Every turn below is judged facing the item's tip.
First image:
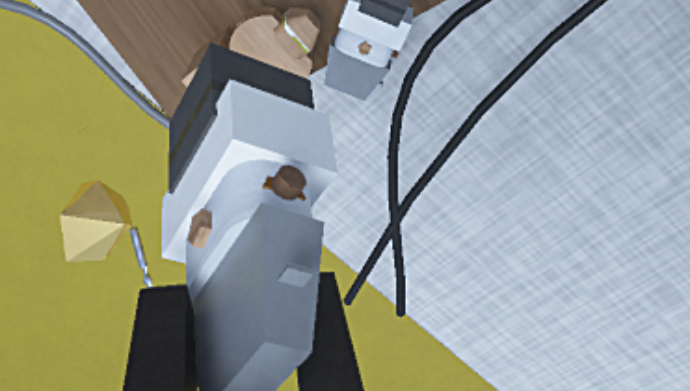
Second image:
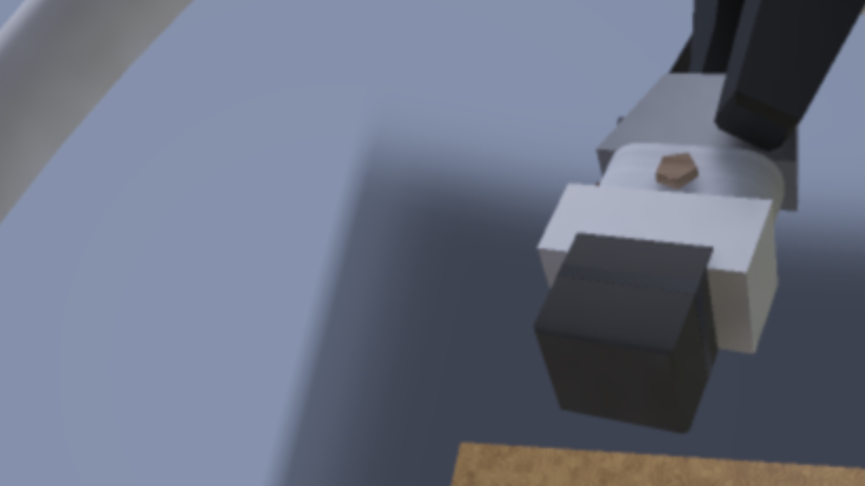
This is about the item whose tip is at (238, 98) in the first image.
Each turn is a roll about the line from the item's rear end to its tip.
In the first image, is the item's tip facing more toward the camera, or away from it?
away
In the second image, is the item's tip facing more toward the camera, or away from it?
toward
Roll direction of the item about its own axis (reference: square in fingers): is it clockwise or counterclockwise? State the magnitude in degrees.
counterclockwise, 30°
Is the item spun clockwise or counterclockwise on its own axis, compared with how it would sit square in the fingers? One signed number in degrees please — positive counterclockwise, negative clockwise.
30
